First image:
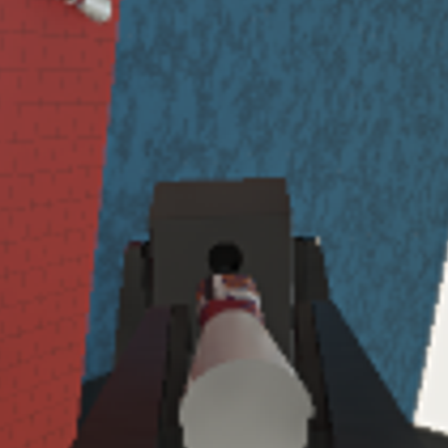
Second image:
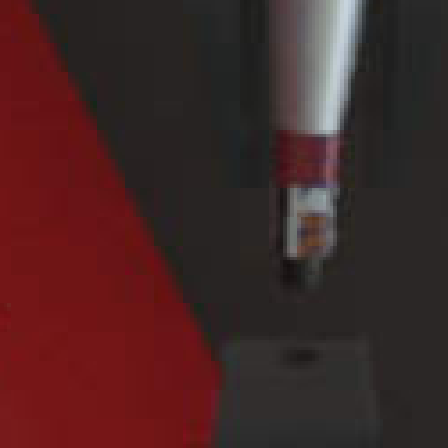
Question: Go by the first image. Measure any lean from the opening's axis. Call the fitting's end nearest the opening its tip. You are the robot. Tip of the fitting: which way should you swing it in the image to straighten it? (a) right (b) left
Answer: a

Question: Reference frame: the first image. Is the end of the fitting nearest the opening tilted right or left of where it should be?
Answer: left

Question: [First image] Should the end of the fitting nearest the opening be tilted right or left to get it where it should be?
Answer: right
